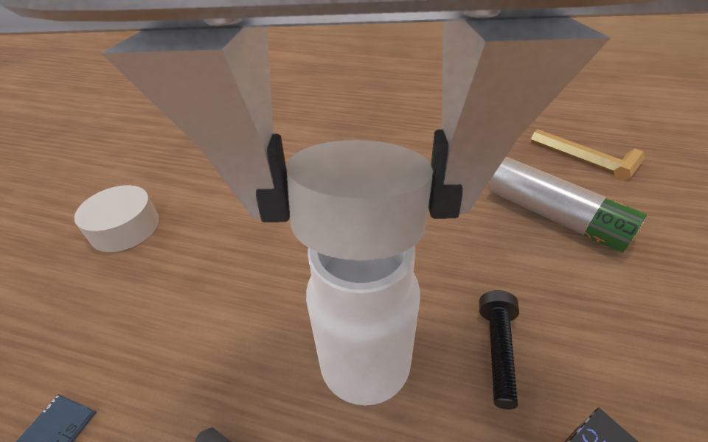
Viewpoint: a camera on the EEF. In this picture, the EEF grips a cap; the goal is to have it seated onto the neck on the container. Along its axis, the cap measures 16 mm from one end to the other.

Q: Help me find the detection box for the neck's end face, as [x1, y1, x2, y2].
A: [309, 212, 412, 289]

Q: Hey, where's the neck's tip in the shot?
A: [361, 247]

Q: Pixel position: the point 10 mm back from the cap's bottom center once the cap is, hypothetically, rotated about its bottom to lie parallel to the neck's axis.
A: [357, 191]

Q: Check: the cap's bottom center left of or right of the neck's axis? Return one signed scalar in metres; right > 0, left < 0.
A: -0.0006

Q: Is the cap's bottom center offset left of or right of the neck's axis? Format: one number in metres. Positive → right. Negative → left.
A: -0.0006

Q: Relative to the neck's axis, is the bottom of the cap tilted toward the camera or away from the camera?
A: Toward

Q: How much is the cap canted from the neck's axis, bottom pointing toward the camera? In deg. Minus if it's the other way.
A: 13

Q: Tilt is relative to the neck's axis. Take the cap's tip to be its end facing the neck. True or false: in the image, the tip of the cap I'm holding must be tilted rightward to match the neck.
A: True

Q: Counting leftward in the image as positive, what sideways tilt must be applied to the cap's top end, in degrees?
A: 3°

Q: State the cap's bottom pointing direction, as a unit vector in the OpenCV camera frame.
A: [-0.02, 0.86, 0.50]

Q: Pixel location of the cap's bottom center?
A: [358, 220]

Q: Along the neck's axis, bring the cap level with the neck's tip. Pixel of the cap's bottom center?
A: [359, 246]

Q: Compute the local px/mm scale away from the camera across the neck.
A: 2.7

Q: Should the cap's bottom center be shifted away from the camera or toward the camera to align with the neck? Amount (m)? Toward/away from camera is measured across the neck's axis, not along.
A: Toward, 0.0002 m

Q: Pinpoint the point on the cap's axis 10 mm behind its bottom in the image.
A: [359, 186]

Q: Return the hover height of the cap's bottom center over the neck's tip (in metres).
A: 0.0101 m
